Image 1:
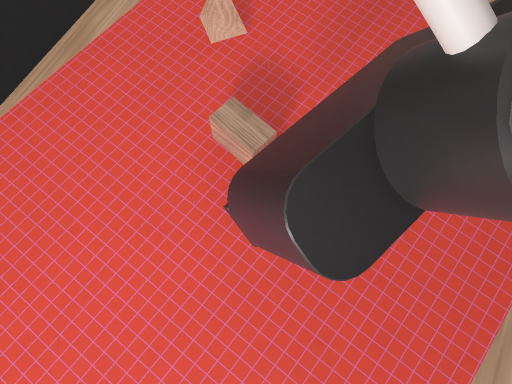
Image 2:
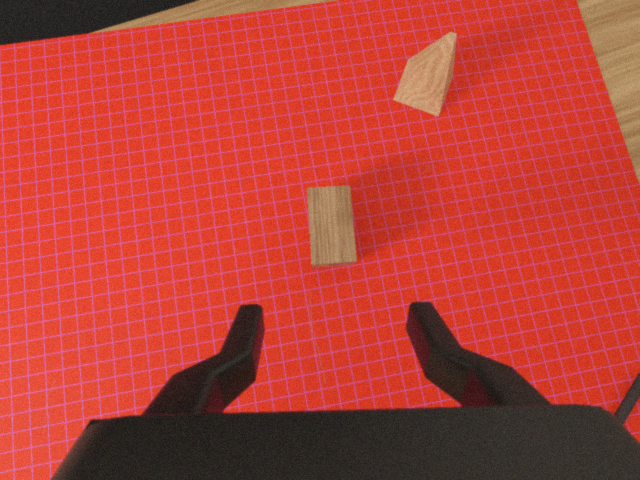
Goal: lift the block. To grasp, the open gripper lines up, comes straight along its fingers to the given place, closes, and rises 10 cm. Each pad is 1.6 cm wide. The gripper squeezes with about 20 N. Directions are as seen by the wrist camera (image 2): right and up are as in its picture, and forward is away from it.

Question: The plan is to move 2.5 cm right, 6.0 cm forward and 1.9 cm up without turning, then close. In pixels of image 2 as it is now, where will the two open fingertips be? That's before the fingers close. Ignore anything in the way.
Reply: (322, 262) and (420, 261)

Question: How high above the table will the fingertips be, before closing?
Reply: 0.7 cm

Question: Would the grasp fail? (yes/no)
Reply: yes

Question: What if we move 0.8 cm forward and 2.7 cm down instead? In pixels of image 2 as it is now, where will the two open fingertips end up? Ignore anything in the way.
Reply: (267, 374) and (401, 371)

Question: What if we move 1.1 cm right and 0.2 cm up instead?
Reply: (291, 315) and (434, 313)

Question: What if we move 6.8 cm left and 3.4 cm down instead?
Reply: (100, 400) and (246, 397)

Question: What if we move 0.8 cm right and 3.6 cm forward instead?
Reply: (290, 302) and (402, 300)

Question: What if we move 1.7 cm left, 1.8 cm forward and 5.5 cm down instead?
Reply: (234, 426) and (360, 423)

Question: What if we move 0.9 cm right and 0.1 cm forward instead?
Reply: (285, 318) and (426, 316)

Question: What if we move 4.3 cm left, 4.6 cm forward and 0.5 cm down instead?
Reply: (203, 306) and (309, 305)
